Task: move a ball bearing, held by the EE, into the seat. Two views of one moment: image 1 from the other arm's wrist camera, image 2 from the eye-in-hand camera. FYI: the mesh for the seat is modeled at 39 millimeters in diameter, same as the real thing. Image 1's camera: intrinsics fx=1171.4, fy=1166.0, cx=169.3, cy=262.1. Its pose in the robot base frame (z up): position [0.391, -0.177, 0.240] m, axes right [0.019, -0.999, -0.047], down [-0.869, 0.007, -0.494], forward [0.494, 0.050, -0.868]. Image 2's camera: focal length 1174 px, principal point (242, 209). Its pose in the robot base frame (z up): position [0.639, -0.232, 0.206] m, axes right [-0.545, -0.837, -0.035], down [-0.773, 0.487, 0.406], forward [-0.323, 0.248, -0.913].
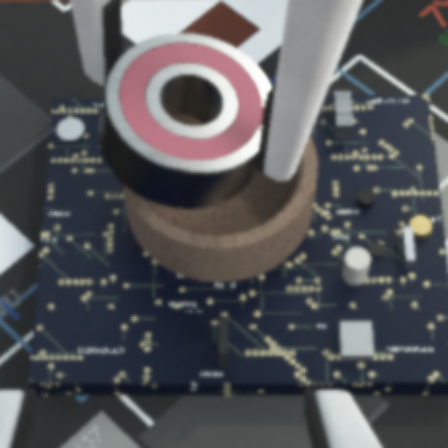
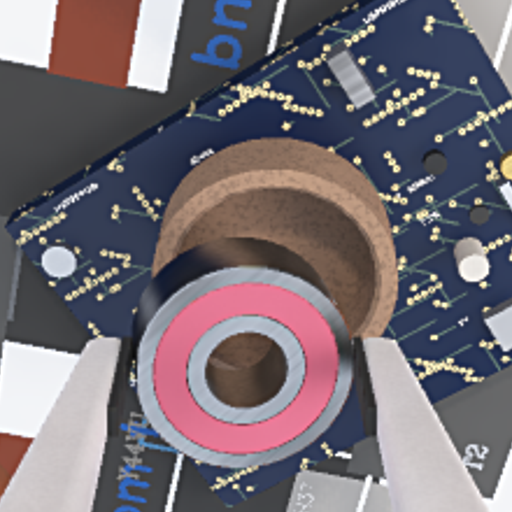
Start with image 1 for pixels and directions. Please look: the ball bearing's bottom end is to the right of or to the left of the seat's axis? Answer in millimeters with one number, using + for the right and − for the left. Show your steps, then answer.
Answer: Leading end at (180, 139), seat at (219, 163)
Gap along the axis ≈ 10.8 mm
Pushed straight in, it lands at (182, 165)
Its miss has a component of 36.6 px to the left
Scale that way ≈ 4.15 px/mm
Offset = 36.6 / 4.15 = 8.8 mm
=> -8.8
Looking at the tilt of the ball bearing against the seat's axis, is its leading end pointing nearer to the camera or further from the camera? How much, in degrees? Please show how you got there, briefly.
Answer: Leading end at (180, 139)
10 mm back along its center line: (187, 114)
If it were straight, that would be at (178, 113)
The difference has a component of 0.4 px nearer to the camera
At about 3.55 px/mm, that's 0.4 / 3.55 = 0.1 mm
Its rear end leans asin(0.1 / 10) = 1° that way, so its leading end points further from the camera
=> 1° further
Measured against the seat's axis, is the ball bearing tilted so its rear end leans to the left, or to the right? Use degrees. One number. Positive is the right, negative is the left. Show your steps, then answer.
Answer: Leading end at (180, 139)
10 mm back along its center line: (187, 114)
If it were straight, that would be at (178, 113)
The difference has a component of 8.8 px to the right
At about 4.43 px/mm, that's 8.8 / 4.43 = 2.0 mm
Its rear end leans asin(2.0 / 10) = 12° that way, so its leading end points to the left
=> 12
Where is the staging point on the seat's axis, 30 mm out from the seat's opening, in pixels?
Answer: (217, 86)
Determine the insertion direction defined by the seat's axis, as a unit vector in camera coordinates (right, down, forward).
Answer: [0.05, 0.49, 0.87]
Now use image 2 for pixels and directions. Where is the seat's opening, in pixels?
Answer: (274, 283)
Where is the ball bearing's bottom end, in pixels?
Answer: (235, 334)
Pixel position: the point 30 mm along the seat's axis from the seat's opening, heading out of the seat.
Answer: (273, 366)
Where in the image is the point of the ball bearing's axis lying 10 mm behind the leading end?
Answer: (242, 357)
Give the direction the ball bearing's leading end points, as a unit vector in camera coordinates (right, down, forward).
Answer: [-0.13, -0.30, 0.94]
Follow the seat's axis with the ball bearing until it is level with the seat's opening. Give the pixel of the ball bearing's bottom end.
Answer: (237, 306)
